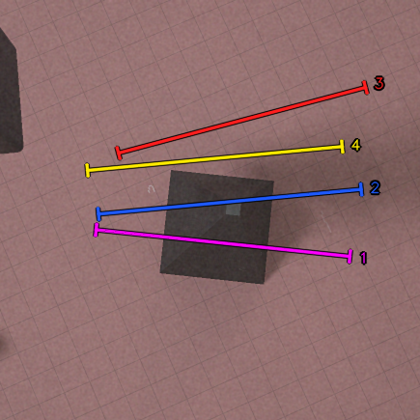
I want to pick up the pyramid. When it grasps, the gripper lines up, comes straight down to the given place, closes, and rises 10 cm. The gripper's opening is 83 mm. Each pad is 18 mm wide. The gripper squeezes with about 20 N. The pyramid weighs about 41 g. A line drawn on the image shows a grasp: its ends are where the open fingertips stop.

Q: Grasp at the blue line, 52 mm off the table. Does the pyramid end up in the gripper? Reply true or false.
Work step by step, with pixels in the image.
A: Open fingertips: (98, 214) and (361, 189)
Way in: clear.
The fingers overlap it by 16 mm from their tips.
Width at the pads: 14 mm
Once gripped, the pads press on it about 15° from head-on.
Weight: about 41 g
Center of mass: (220, 222), 1 mm horizontally from the middle of where it's gripped
The pads can hold that.
Answer: true
